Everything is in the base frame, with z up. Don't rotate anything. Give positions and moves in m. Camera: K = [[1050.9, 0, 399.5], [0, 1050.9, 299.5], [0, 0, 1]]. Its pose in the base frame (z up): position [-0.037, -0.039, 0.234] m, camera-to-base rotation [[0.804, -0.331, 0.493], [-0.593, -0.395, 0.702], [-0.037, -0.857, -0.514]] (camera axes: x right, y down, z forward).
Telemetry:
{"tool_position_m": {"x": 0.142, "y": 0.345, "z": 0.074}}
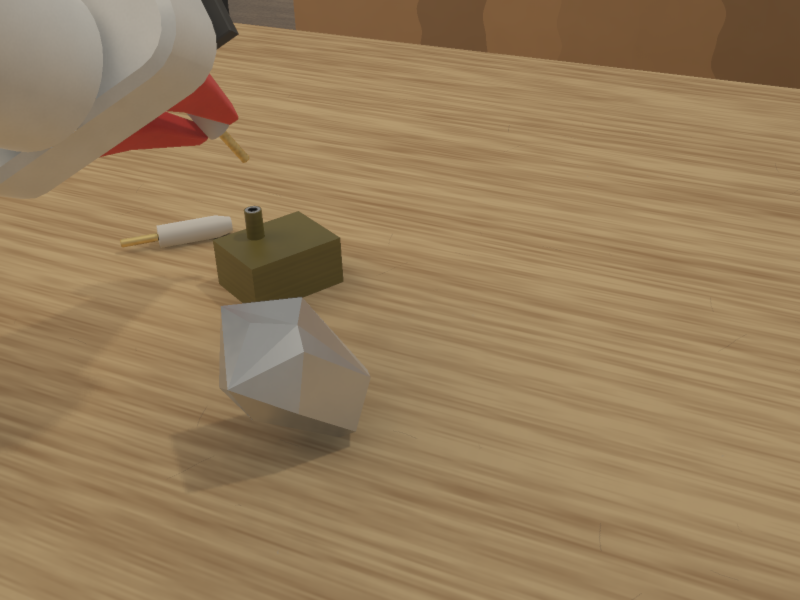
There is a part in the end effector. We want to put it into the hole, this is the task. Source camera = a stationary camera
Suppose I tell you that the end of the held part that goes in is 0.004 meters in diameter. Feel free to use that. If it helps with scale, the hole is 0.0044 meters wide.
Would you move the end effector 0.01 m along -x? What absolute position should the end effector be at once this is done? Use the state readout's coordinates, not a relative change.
{"x": 0.132, "y": 0.345, "z": 0.074}

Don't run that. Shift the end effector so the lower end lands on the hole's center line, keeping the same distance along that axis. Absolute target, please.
{"x": 0.139, "y": 0.340, "z": 0.074}
